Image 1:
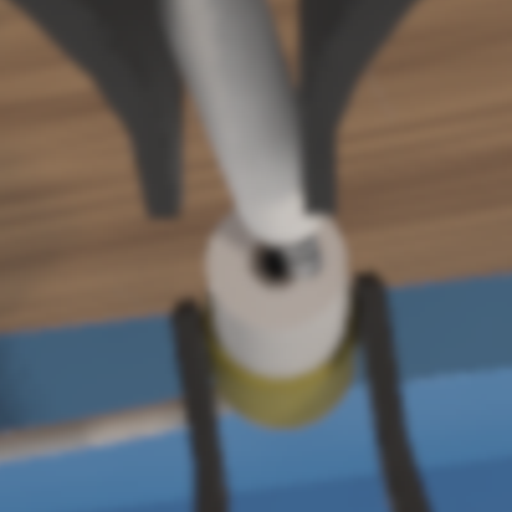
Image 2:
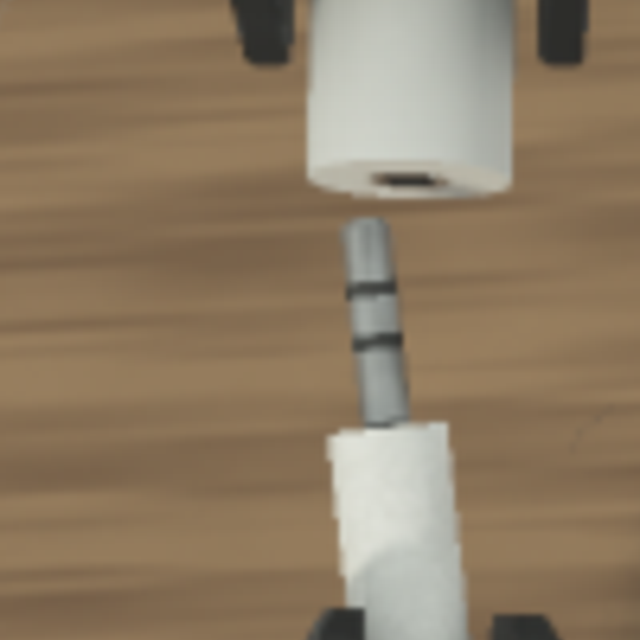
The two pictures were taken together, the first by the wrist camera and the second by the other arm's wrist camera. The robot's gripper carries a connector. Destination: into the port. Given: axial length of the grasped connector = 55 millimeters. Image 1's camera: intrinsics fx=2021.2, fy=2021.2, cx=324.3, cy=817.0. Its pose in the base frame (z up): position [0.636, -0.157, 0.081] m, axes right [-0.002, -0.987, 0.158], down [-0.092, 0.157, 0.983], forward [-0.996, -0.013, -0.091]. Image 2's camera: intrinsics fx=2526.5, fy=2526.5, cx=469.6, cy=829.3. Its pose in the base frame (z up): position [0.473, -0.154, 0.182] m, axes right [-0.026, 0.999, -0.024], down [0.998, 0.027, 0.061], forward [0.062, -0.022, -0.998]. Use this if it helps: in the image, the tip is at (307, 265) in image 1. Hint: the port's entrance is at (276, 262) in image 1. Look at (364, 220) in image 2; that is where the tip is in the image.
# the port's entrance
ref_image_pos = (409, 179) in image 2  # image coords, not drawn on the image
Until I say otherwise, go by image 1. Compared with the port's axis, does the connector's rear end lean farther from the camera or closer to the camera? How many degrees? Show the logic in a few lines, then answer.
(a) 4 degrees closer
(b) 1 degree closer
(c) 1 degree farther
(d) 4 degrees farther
Tip at (307, 265)
30 mm back along its center line: (253, 116)
If it were straight, that would be at (303, 134)
The difference has a component of 22.0 px farther from the camera
At about 11.5 px/mm, that's 22.0 / 11.5 = 1.9 mm
Its rear end leans asin(1.9 / 30) = 4° that way, so its tip points closer to the camera
Answer: d
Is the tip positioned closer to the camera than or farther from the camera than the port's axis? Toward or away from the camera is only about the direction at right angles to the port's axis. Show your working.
Image 1: tip at (307, 265), port at (276, 262)
Image 2: tip at (364, 220), port at (409, 179)
Let g be the gap along the axis, d the offset away from image 1's camera, and s the offset to the right in image 1
s ≈ 3.0 mm
In image 1 it looks -0.4 mm out along the axis: 0.35 g + 0.93 d - 0.02 s = -0.4
In image 2 it looks 2.7 mm out along the axis: 0.98 g + 0.19 d - 0.01 s = 2.7
Solving: g = 3.1 mm, d = -1.5 mm
Answer: Closer
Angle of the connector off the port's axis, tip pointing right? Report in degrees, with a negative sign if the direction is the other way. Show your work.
Tip at (307, 265)
30 mm back along its center line: (253, 116)
If it were straight, that would be at (303, 134)
The difference has a component of 49.0 px left
At about 11.93 px/mm, that's 49.0 / 11.93 = 4.1 mm
Its rear end leans asin(4.1 / 30) = 8° that way, so its tip points right
Answer: 8
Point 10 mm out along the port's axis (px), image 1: (273, 224)
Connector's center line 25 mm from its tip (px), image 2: (405, 590)
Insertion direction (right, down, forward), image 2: [0.03, -1.00, -0.06]
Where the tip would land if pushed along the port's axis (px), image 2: (365, 173)
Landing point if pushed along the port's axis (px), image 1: (307, 276)
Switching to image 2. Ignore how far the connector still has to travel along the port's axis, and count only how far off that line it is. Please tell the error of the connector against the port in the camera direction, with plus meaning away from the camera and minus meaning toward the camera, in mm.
-1.7 mm
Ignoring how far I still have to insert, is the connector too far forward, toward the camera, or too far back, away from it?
It's too far forward.
